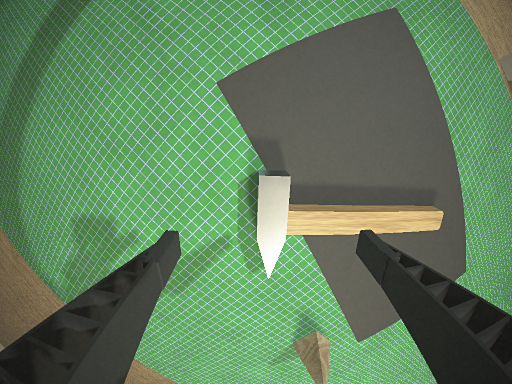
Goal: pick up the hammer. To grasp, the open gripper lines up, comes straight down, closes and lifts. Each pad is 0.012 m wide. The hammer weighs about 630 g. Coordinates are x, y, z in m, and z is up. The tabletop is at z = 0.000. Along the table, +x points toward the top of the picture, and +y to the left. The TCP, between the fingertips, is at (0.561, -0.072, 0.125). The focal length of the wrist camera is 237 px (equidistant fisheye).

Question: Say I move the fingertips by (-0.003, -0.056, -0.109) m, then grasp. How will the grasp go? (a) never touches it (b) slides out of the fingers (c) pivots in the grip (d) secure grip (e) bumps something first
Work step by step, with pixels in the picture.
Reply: Open fingertips: (269, 193) and (363, 193)
Their height above the table: 0.016 m
Way in: a finger hits the hammer at (262, 204).
Answer: e

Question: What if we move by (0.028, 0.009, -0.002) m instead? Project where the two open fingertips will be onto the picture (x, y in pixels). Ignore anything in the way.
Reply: (160, 192) and (348, 193)

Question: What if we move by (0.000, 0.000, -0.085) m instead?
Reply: (207, 197) and (319, 198)
